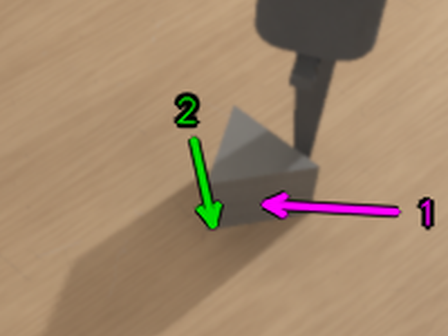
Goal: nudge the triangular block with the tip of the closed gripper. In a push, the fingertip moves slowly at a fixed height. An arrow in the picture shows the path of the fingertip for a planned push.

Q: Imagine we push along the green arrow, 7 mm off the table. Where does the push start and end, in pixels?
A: From (194, 140) to (212, 224)

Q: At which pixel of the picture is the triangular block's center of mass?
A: (251, 176)

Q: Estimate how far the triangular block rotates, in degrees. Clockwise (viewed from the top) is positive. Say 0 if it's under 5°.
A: -15
